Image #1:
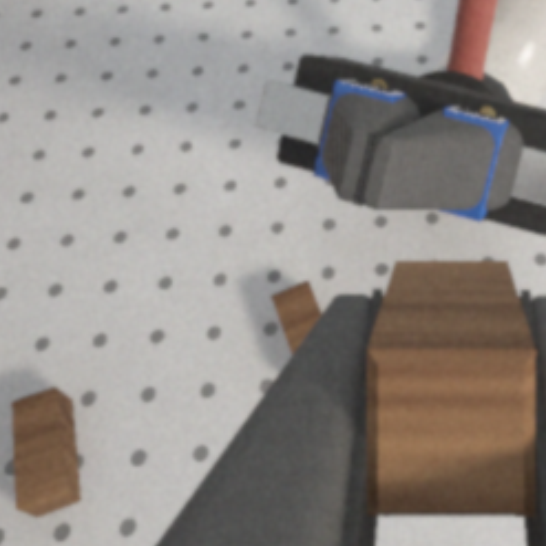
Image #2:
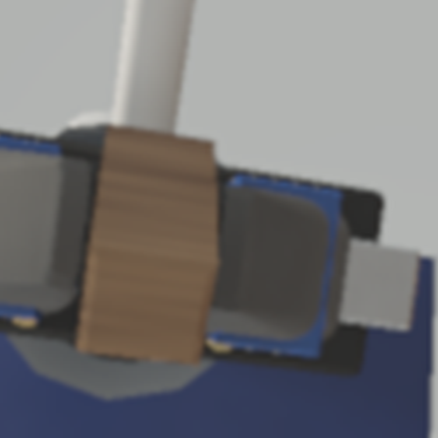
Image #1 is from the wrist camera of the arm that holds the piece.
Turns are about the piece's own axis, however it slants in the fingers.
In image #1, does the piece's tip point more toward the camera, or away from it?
away

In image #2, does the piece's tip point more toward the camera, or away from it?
toward

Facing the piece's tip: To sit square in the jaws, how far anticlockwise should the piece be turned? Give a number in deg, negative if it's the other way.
0

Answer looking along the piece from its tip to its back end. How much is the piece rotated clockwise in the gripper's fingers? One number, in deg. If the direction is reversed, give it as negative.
0

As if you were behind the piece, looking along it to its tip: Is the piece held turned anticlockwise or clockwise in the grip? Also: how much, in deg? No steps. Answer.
0°
